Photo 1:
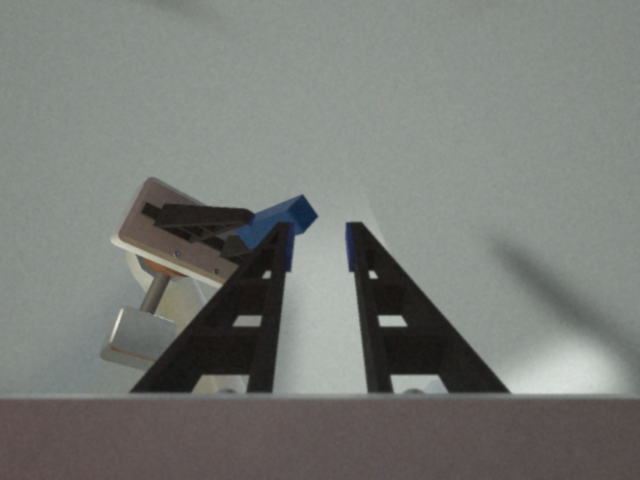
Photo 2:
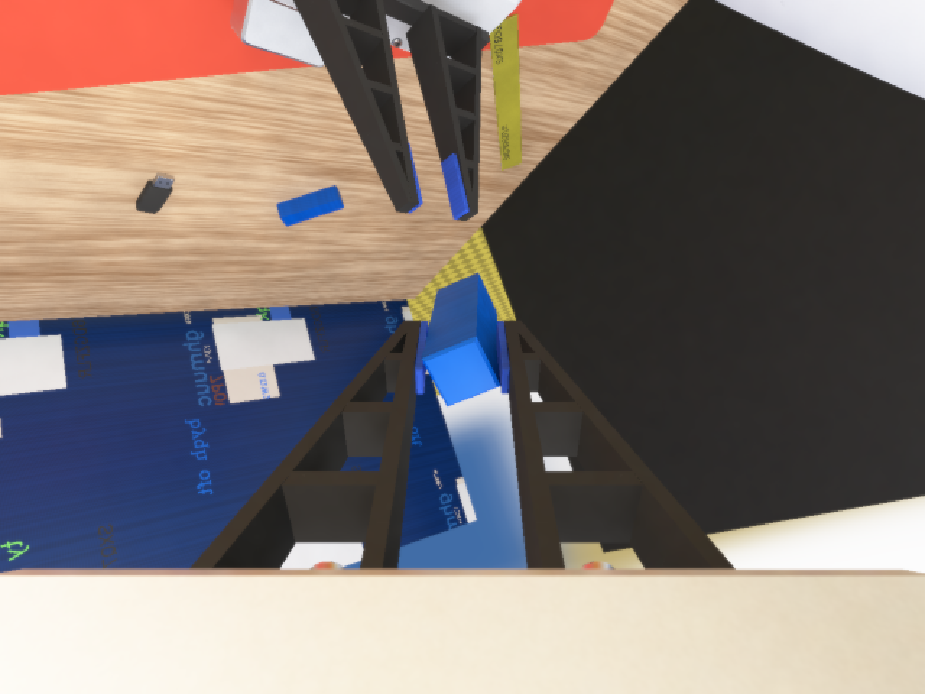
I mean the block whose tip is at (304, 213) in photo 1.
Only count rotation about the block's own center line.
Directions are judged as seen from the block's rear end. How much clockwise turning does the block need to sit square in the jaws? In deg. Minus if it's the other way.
25
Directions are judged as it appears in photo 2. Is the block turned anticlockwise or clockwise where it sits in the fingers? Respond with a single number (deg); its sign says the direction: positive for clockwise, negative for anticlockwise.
-25
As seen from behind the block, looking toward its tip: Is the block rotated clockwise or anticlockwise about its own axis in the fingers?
Anticlockwise
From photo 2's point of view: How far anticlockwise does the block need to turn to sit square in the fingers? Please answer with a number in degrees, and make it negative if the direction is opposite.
-25
